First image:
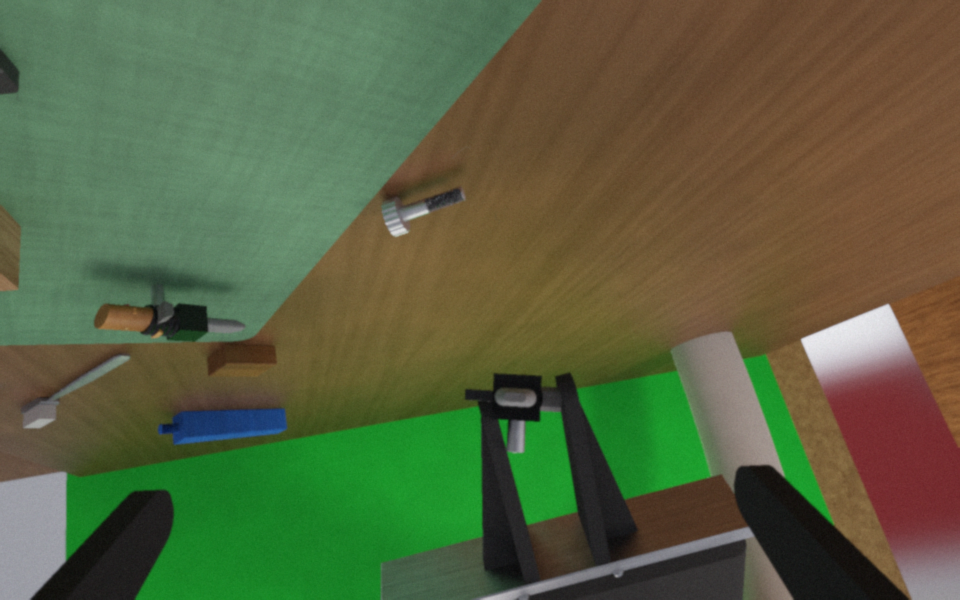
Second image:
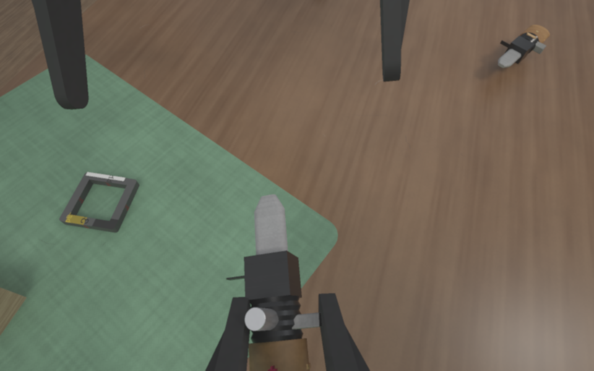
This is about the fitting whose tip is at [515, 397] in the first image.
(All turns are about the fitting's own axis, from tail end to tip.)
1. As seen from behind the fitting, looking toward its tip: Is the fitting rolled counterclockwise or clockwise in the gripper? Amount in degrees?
Counterclockwise, 17.5 deg
